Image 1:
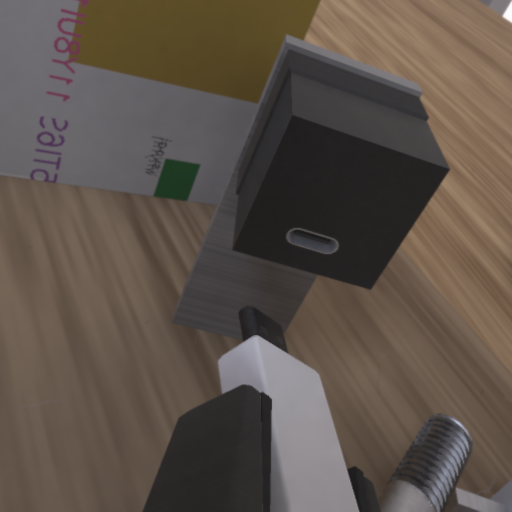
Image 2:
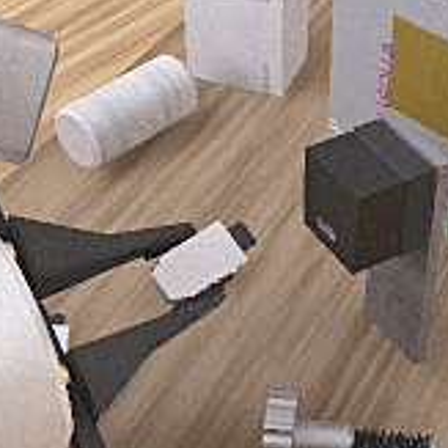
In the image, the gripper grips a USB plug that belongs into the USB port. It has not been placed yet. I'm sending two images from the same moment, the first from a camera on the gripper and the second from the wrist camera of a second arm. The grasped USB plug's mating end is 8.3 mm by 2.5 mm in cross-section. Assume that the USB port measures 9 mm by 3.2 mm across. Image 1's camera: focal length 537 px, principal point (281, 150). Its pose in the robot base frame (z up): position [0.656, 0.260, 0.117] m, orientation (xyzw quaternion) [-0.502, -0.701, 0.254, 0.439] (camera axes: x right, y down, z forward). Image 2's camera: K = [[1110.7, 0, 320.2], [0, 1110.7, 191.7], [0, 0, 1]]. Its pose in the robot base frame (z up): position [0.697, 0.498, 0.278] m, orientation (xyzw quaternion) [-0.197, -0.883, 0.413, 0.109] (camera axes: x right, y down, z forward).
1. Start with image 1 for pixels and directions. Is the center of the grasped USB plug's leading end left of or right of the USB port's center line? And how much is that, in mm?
Left, 8.3 mm

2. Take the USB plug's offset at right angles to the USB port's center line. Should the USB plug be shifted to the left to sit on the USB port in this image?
No

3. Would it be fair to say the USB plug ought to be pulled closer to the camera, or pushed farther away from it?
pushed

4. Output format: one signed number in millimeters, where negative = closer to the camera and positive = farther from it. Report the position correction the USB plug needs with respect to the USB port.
4.4

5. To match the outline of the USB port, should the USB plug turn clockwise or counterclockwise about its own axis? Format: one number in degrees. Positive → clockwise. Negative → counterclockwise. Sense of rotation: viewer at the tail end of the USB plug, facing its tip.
-31.9

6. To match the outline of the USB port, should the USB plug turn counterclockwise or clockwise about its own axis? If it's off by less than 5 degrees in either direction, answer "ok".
Counterclockwise

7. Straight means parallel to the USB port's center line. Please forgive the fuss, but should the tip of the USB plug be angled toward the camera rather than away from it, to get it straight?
No

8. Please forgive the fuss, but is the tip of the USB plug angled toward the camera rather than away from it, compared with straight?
Yes

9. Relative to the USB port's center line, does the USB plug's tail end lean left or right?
Right

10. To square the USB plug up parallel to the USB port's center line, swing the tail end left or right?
Left

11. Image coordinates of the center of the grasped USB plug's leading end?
(260, 319)

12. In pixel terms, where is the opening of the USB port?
(312, 241)

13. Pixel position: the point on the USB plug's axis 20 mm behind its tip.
(293, 472)

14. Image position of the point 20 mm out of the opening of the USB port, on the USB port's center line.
(319, 333)

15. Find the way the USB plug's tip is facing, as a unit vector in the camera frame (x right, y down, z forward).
[-0.21, -0.58, 0.79]

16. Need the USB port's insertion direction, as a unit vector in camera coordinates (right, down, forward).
[0.00, -0.52, 0.85]

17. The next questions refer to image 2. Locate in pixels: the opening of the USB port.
(325, 228)

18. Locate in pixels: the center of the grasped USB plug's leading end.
(248, 232)

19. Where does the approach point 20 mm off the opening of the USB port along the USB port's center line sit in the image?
(267, 251)

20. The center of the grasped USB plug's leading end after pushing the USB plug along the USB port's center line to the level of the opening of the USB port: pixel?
(309, 208)

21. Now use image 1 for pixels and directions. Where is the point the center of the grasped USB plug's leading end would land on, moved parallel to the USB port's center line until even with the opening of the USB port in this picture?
(264, 222)

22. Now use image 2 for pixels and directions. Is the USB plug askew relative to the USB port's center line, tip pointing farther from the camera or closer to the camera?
Farther

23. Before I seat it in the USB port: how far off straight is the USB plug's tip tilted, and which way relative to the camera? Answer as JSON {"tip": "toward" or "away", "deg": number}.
{"tip": "away", "deg": 8.9}
